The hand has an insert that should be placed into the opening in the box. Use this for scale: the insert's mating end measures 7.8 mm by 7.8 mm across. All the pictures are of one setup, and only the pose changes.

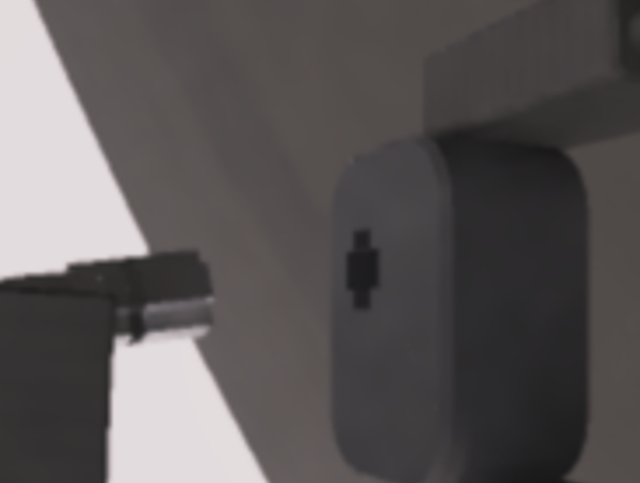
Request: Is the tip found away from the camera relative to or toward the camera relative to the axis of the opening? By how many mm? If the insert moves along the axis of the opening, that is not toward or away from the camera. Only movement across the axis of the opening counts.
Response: Toward, 1.7 mm
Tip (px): (201, 292)
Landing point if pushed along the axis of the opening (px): (368, 294)
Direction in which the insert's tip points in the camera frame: [0.86, -0.12, 0.50]

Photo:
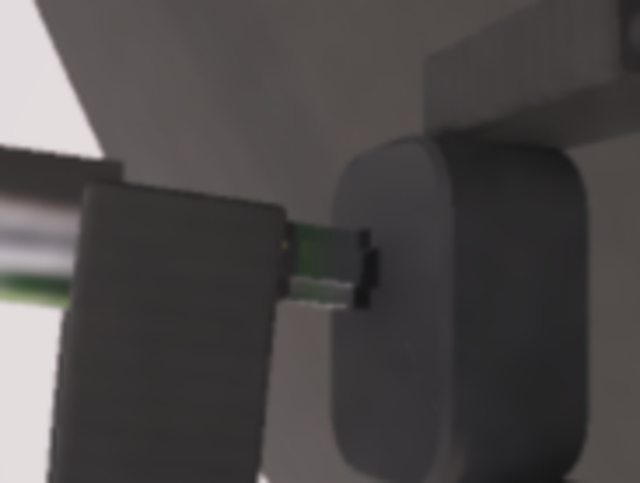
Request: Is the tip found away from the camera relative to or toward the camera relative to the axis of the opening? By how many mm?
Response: Toward, 2.2 mm
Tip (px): (350, 270)
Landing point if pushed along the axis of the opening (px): (370, 271)
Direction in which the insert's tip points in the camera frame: [0.91, 0.12, 0.39]

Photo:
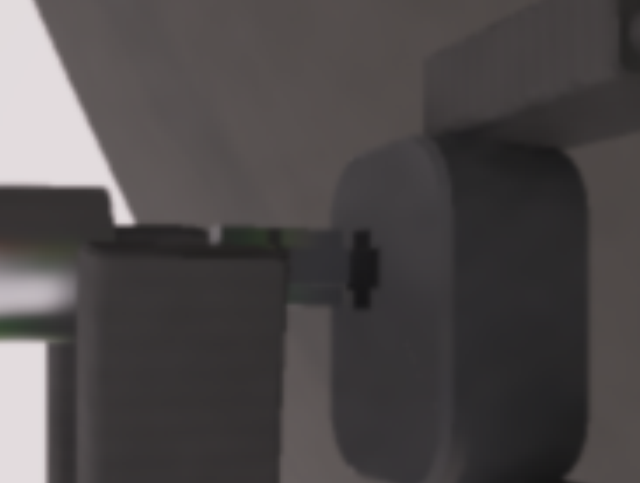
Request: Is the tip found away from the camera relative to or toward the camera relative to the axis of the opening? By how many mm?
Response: Toward, 0.2 mm
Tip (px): (335, 268)
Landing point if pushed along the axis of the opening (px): (362, 268)
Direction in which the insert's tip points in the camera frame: [0.87, 0.00, 0.49]

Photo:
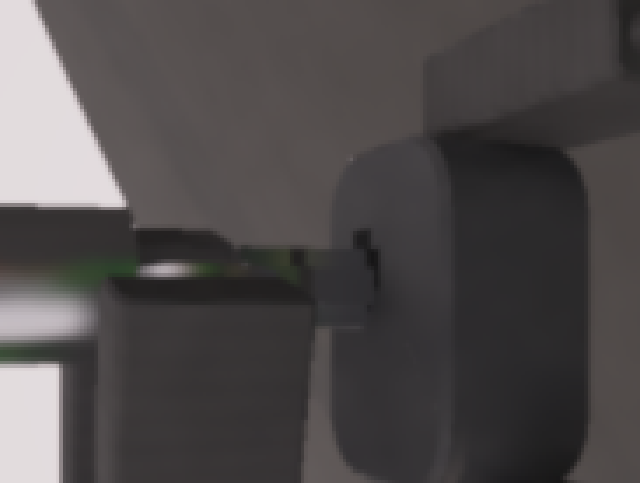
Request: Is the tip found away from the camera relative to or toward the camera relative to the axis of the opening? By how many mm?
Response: Toward, 2.8 mm
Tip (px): (359, 288)
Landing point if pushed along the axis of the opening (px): (372, 288)
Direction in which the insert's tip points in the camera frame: [0.87, 0.00, 0.49]

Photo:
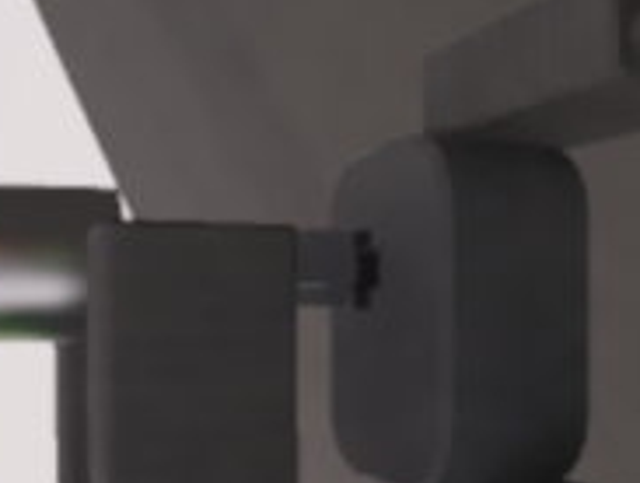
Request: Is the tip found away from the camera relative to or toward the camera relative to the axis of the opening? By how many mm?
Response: 0.0 mm
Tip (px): (342, 268)
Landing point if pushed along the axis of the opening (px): (361, 269)
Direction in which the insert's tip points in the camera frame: [0.87, 0.00, 0.49]

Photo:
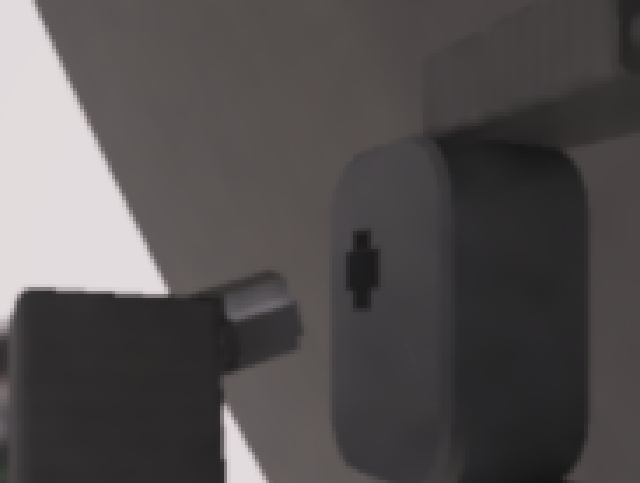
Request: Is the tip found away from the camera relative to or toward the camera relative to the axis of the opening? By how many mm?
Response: Toward, 2.3 mm
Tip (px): (286, 308)
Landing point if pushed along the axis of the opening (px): (370, 308)
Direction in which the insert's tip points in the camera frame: [0.85, -0.30, 0.44]

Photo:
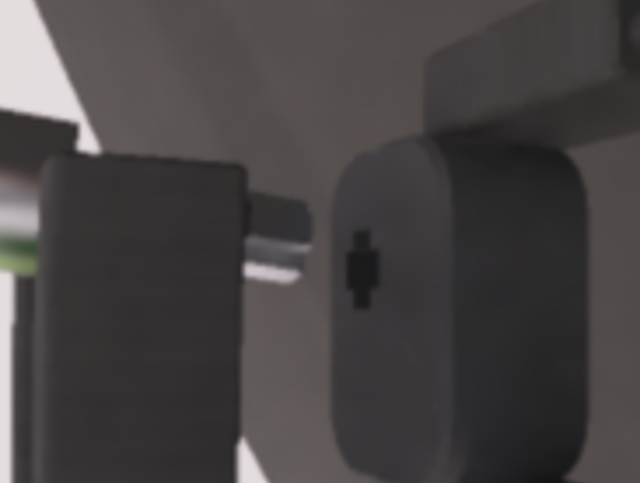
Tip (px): (299, 242)
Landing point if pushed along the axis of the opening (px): (362, 244)
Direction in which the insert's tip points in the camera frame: [0.88, 0.14, 0.45]

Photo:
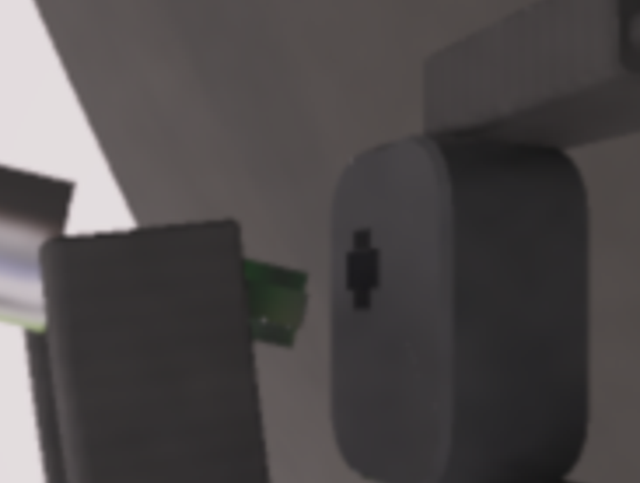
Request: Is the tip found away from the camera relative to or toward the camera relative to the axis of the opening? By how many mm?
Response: Toward, 1.1 mm
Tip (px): (297, 310)
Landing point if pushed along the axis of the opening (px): (365, 310)
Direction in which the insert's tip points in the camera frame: [0.91, 0.21, 0.36]
